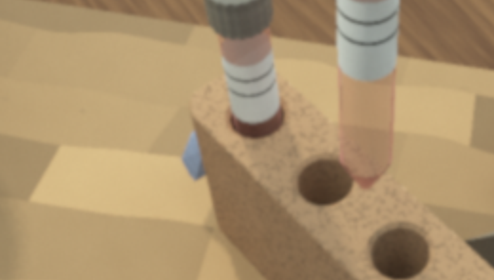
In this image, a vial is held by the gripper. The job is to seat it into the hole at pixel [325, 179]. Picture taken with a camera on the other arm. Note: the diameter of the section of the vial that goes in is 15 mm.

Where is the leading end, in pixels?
[365, 184]
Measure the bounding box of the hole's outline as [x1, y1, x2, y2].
[296, 156, 353, 203]
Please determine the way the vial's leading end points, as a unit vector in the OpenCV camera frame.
[-0.09, 0.71, 0.70]
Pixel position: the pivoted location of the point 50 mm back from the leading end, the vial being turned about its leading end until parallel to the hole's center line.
[361, 76]
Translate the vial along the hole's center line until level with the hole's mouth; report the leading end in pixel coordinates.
[366, 201]
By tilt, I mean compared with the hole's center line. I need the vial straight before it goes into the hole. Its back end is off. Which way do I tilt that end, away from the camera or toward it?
Toward the camera.
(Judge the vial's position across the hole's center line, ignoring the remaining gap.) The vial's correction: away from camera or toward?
Away from the camera.
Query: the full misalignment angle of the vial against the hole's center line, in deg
3 degrees
